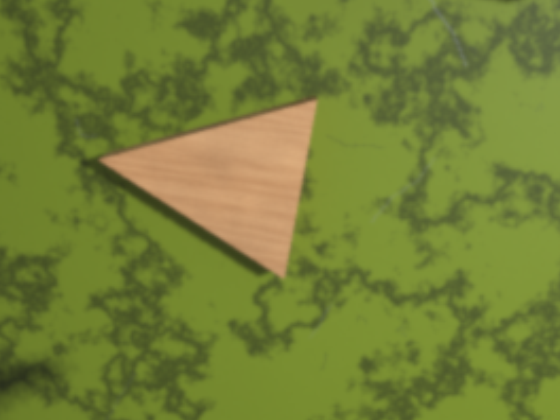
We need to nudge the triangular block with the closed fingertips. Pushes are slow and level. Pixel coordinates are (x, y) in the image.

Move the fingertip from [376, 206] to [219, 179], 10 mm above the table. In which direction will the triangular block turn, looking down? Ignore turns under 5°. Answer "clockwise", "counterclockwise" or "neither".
neither
